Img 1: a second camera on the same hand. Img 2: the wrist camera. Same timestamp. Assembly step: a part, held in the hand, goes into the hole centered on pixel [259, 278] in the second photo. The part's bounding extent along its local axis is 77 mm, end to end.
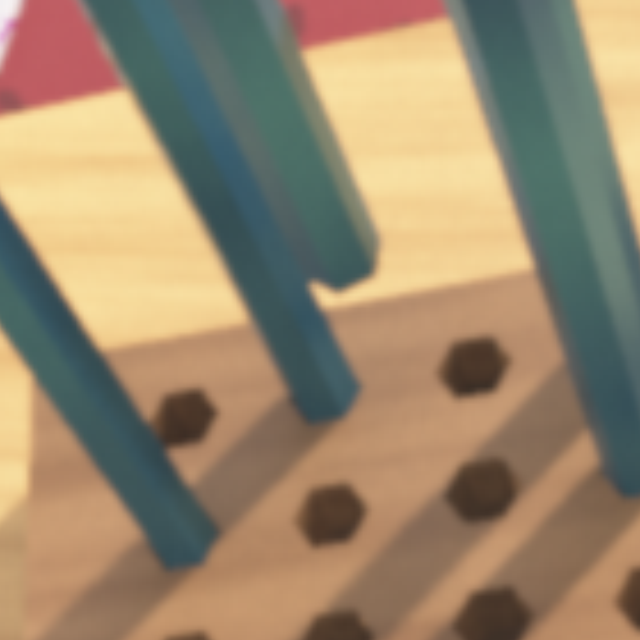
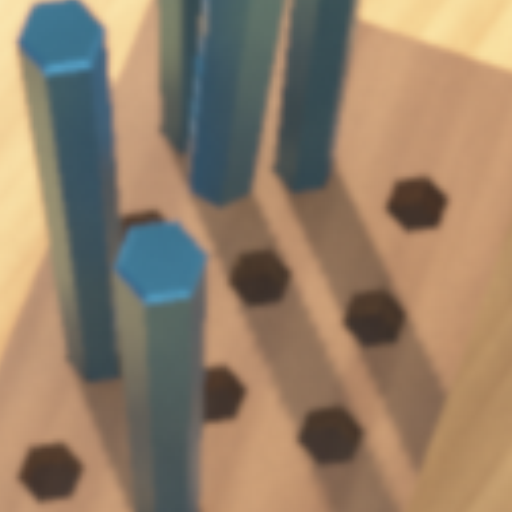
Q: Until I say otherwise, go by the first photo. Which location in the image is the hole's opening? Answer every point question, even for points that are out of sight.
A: [483, 490]
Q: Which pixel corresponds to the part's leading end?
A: [344, 261]
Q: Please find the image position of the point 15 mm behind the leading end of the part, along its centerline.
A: [293, 148]
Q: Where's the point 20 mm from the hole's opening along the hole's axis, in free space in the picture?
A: [430, 368]
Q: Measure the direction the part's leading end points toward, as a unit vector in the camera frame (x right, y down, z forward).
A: [0.32, 0.41, 0.85]
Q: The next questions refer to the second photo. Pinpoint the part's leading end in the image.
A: [220, 176]
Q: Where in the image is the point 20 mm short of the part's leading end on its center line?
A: [234, 75]
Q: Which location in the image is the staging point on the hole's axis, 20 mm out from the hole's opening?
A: [267, 201]
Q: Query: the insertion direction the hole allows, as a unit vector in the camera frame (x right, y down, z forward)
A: [-0.01, 0.24, 0.97]
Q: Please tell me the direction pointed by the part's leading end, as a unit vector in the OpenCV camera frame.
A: [-0.05, 0.24, 0.97]
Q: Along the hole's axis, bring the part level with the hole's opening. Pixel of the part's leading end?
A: [214, 299]
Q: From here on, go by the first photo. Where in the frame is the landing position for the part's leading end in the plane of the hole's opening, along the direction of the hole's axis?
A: [436, 462]
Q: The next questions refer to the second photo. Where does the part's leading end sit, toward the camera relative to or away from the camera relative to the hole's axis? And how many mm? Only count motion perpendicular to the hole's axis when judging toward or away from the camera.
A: 3 mm toward
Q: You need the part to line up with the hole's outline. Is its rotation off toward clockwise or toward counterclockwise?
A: It's off toward counterclockwise.
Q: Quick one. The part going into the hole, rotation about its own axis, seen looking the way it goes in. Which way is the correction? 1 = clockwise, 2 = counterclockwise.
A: 1
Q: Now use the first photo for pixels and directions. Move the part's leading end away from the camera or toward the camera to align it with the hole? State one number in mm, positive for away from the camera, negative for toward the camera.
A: -4
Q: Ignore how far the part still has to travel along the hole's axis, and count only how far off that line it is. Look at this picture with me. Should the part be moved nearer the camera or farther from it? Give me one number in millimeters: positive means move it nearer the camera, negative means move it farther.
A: +4 mm
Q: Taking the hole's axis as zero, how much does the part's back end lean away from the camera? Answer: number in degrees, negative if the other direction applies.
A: -2
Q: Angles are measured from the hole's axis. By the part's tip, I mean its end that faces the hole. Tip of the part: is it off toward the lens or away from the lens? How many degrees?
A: Away from the lens, 2°
